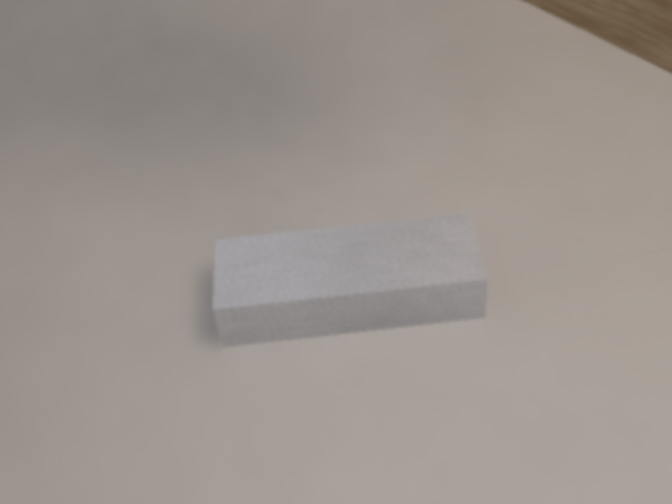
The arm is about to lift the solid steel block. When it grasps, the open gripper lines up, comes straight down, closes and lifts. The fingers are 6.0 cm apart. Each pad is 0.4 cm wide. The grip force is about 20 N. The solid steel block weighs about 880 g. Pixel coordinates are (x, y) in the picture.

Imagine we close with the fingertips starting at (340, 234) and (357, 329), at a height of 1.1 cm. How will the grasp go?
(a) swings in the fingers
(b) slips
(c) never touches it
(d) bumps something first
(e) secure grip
e
